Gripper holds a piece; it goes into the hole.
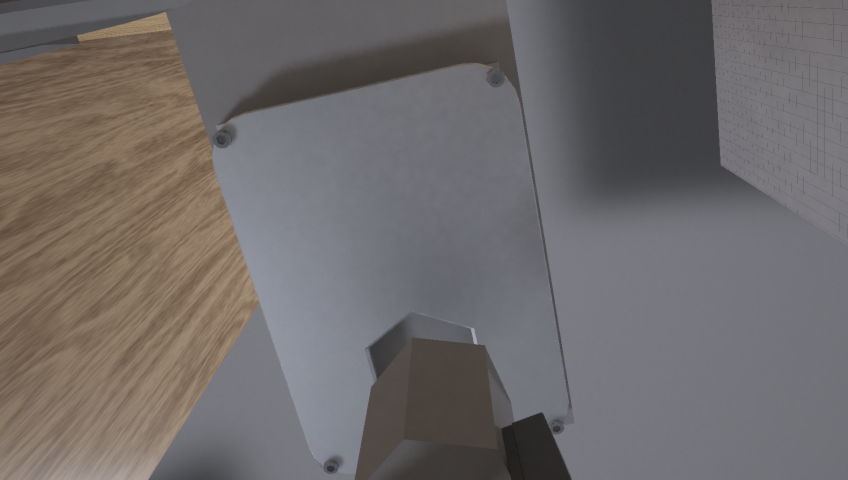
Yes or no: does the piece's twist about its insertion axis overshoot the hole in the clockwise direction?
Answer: No
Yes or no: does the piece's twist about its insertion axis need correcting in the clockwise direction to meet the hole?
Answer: Yes
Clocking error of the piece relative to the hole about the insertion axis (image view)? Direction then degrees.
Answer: CCW 11.6 deg
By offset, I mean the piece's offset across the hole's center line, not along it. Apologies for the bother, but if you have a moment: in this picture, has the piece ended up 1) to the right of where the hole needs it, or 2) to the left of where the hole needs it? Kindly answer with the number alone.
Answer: 1
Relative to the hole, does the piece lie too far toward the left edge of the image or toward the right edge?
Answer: It lies too far toward the right edge.
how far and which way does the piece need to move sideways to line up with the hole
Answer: 4.3 mm left
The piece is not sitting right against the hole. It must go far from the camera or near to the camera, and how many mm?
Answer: Far from the camera, by 10.0 mm.
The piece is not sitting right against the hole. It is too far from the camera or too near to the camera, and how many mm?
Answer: Too near to the camera, by 10.0 mm.
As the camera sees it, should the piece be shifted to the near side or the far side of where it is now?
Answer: the far side
